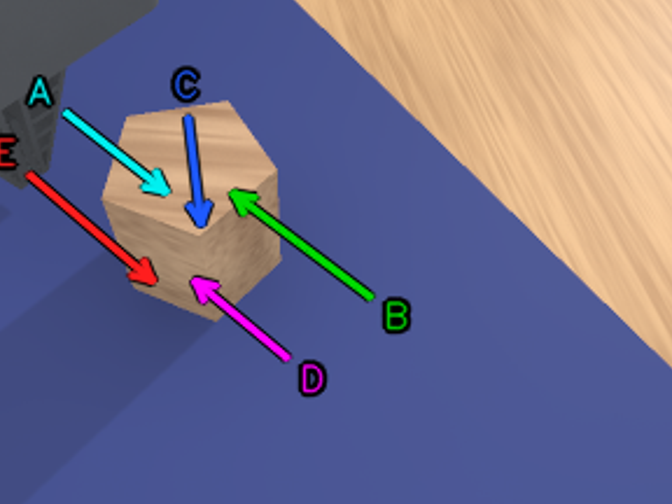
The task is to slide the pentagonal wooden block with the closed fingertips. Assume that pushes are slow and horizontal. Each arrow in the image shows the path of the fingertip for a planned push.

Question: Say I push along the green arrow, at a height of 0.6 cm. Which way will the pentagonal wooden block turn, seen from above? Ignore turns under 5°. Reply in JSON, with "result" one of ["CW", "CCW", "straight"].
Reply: {"result": "CCW"}
